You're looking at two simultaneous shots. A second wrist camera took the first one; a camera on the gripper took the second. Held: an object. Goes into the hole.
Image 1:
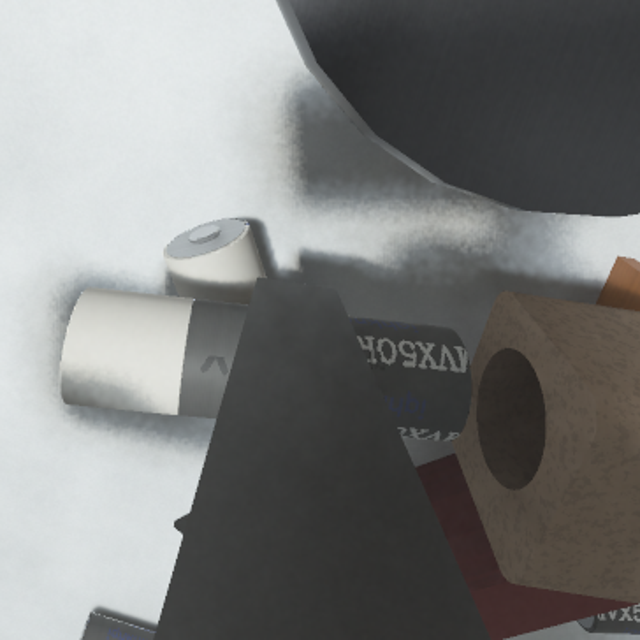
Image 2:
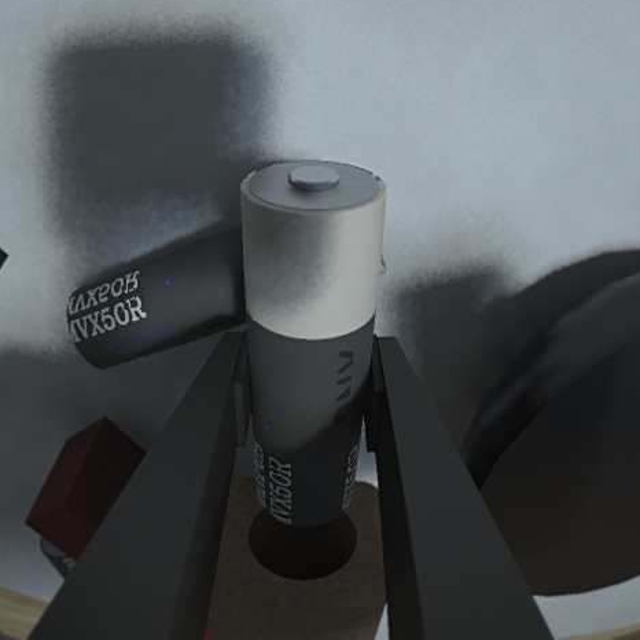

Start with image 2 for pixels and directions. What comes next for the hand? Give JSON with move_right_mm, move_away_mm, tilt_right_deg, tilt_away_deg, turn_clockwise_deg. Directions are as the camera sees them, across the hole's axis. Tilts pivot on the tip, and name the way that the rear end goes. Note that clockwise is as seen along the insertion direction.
{"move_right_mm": 0.1, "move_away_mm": -6.8, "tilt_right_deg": 0, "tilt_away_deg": 4, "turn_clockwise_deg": 0}
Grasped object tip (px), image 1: (446, 382)
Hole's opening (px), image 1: (507, 415)
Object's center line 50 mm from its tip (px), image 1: (187, 355)
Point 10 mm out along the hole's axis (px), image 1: (452, 406)
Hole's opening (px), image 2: (302, 536)
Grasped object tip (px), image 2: (304, 487)
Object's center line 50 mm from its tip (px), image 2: (311, 299)
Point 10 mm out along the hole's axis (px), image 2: (304, 509)
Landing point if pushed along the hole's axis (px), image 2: (303, 512)
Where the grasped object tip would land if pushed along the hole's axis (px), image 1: (492, 389)
